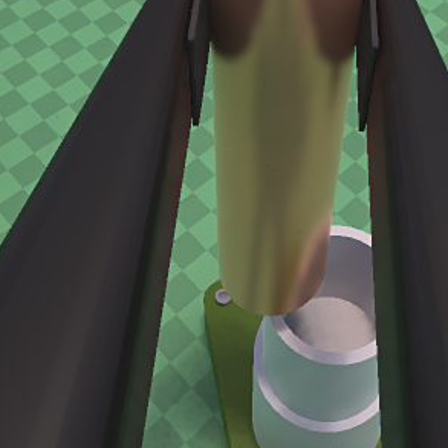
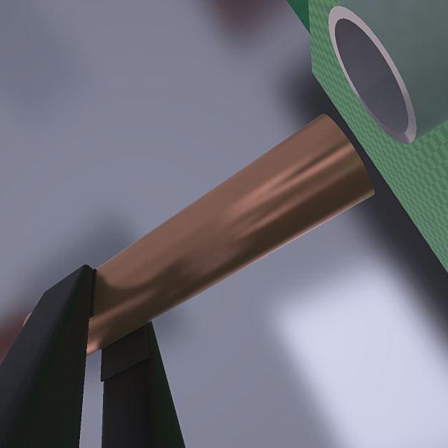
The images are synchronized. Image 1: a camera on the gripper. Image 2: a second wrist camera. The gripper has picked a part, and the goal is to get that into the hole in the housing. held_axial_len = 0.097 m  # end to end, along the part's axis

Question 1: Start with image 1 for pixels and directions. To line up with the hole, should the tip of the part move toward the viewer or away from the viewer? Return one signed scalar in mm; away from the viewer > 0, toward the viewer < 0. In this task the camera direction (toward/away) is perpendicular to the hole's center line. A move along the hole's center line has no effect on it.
0
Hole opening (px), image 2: (369, 78)
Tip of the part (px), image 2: (347, 154)
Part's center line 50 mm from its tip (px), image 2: (167, 266)
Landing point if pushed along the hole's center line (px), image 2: (386, 130)
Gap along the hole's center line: 9 mm
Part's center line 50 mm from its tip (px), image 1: (280, 109)
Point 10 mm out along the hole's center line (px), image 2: (320, 112)
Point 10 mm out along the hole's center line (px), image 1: (340, 266)
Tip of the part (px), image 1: (272, 262)
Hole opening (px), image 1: (337, 290)
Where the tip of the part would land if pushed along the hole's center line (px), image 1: (271, 283)
